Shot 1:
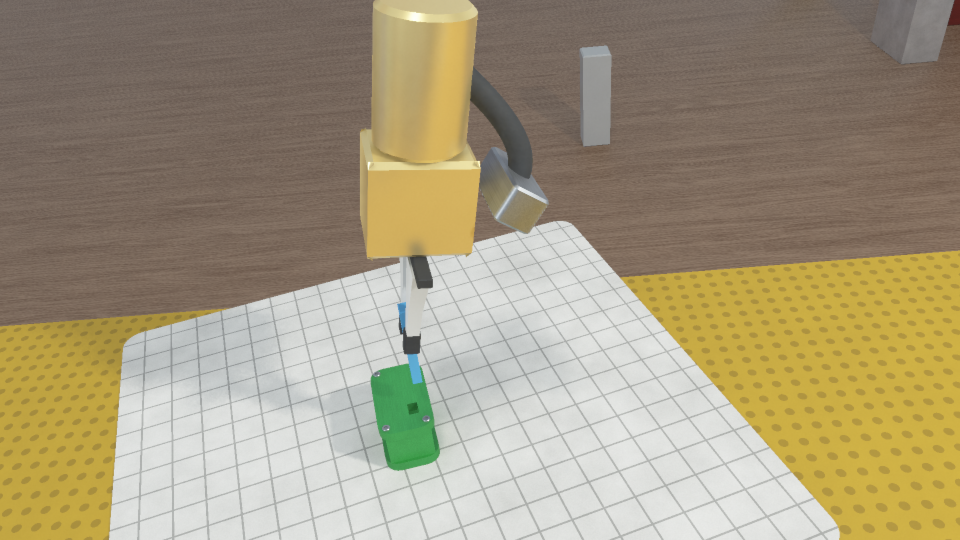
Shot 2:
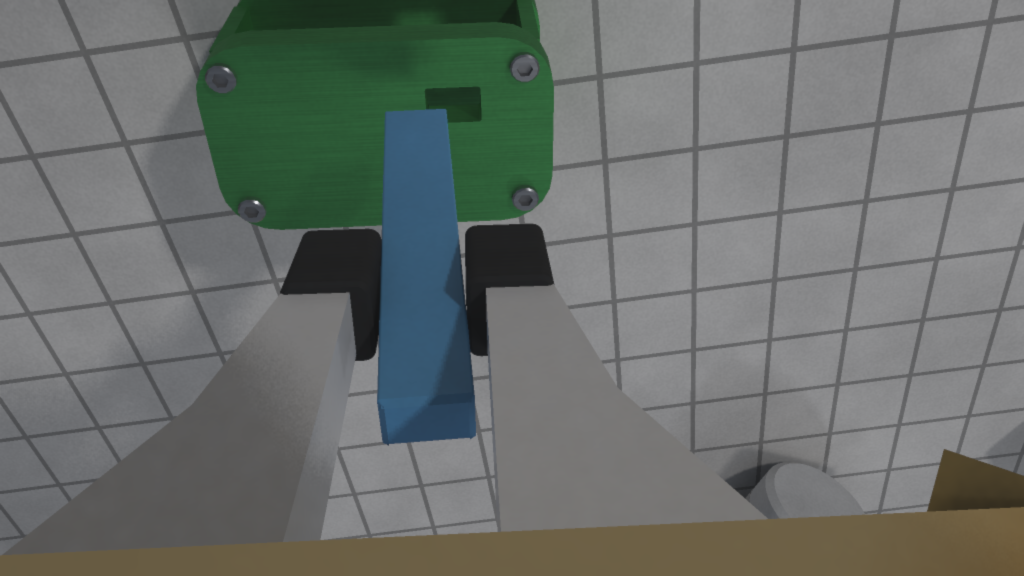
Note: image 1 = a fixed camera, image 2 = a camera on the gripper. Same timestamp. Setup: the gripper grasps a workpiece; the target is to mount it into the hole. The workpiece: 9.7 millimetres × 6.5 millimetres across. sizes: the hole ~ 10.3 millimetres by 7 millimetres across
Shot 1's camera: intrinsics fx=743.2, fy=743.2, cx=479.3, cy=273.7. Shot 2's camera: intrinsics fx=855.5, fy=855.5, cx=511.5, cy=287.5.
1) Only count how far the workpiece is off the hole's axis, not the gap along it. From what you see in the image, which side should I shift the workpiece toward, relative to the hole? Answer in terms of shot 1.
The left
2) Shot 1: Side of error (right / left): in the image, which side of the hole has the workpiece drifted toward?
Right
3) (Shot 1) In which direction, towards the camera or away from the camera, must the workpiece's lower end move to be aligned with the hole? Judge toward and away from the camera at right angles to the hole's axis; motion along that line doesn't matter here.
towards
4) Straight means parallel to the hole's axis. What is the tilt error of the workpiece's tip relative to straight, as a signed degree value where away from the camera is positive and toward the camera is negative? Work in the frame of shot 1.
+3°
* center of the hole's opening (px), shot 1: (413, 408)
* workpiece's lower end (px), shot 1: (416, 378)
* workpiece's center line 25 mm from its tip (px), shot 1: (411, 352)
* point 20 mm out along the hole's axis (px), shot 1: (408, 387)
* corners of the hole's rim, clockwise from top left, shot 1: (406, 404), (416, 402), (419, 412), (409, 414)
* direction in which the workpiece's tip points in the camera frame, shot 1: [0.08, 0.78, 0.63]
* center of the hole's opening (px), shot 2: (453, 105)
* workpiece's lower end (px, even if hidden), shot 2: (416, 126)
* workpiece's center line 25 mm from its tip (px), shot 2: (420, 209)
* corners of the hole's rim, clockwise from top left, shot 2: (424, 88), (480, 86), (481, 121), (427, 123)
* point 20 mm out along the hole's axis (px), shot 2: (454, 157)
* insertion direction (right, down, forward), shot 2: [-0.06, -0.61, 0.79]
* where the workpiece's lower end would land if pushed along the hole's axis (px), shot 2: (420, 73)
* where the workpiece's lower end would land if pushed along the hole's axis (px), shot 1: (420, 400)
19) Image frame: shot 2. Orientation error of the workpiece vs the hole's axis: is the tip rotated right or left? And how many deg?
3 degrees left
